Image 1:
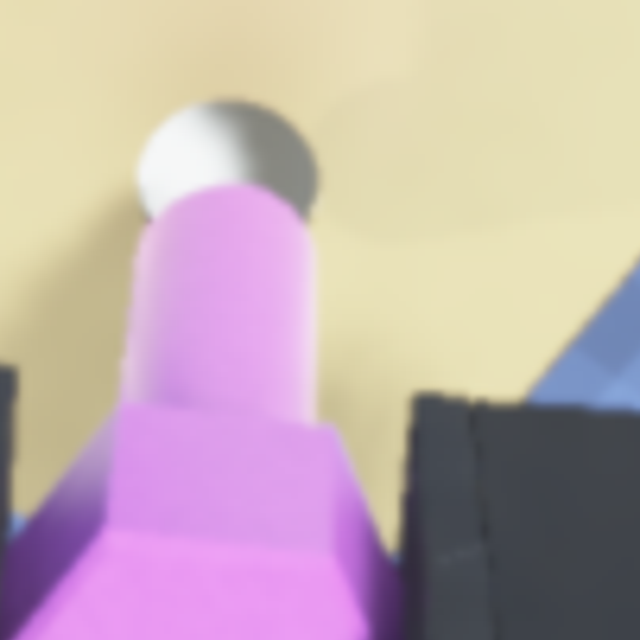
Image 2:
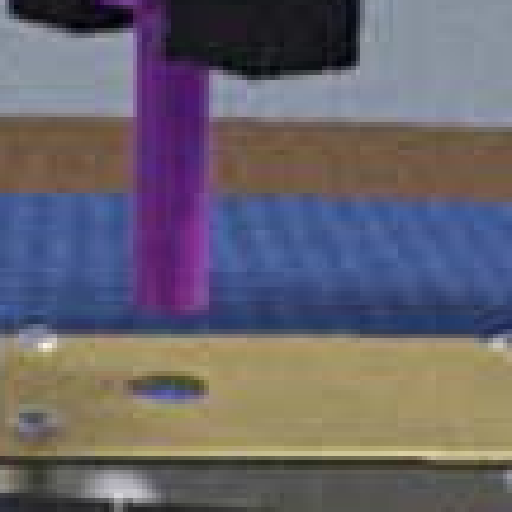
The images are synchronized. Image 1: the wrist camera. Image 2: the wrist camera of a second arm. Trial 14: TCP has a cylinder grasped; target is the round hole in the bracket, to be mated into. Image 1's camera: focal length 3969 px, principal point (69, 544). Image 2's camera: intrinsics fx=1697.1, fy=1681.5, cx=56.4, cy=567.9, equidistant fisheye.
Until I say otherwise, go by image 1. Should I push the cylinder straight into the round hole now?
Yes. It's lined up and straight, so push it straight in.
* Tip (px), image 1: (225, 268)
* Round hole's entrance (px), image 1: (229, 187)
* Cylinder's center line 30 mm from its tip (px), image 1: (208, 532)
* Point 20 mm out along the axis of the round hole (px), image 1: (222, 336)
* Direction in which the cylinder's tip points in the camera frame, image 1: [0.06, -0.41, 0.91]
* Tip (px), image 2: (169, 300)
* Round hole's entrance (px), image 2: (168, 386)
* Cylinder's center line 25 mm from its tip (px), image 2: (173, 85)
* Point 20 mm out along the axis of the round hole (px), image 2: (173, 221)
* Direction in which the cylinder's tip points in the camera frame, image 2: [0.00, 0.89, 0.46]
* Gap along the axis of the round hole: 11 mm
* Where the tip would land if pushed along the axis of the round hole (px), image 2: (166, 387)
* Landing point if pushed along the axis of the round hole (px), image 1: (229, 192)
